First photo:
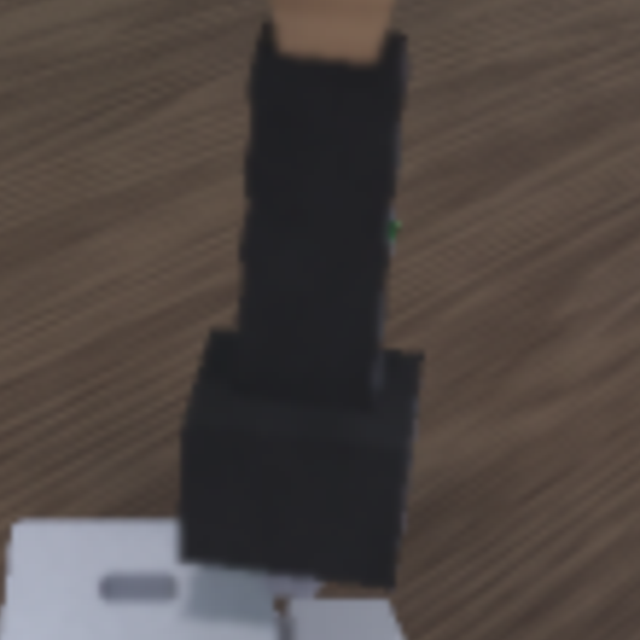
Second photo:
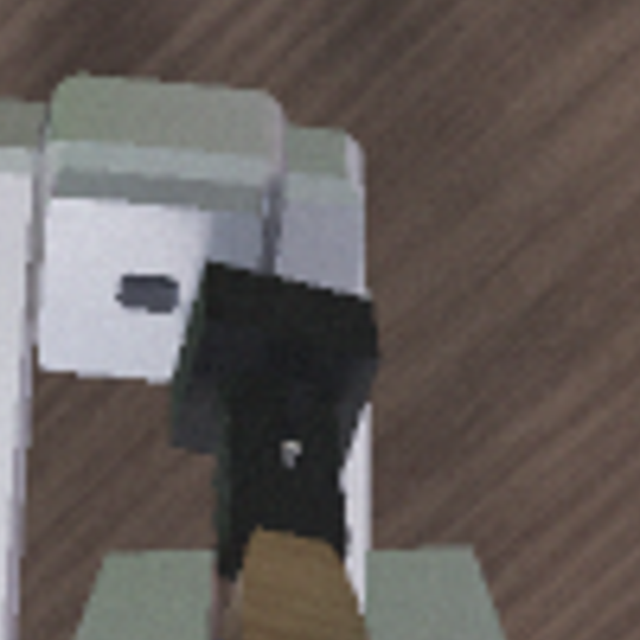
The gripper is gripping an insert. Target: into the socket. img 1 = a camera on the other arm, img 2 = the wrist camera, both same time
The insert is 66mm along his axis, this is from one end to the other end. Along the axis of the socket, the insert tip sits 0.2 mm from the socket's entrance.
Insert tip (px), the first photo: (290, 589)
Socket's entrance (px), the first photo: (139, 587)
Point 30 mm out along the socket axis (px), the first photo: (134, 129)
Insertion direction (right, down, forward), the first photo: [0.00, 0.79, 0.61]
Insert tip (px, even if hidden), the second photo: (269, 311)
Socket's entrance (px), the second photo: (148, 293)
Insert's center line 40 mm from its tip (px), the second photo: (284, 606)
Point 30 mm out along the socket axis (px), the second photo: (126, 491)
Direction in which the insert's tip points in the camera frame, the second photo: [-0.04, -0.52, 0.86]
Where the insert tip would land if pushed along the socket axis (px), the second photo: (269, 309)
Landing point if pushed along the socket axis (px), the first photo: (290, 592)

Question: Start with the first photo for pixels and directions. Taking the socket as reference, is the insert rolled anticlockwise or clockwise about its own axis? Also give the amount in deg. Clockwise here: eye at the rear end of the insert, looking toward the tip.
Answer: Unclear from this view: probably between 19.0° clockwise and 11.0° anticlockwise. A closer look or another angle would help.

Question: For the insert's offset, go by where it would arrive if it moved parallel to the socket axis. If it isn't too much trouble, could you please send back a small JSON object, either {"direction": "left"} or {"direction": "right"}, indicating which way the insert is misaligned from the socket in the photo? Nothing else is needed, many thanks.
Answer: {"direction": "right"}

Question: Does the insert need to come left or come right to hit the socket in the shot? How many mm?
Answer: Left, 9.1 mm

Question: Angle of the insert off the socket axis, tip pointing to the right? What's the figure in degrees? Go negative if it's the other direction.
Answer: -1.9

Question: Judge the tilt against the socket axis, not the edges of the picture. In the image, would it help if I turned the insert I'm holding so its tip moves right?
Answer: Yes

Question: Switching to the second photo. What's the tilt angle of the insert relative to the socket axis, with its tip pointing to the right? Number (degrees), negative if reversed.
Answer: -1.8

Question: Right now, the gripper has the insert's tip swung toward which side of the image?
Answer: Left
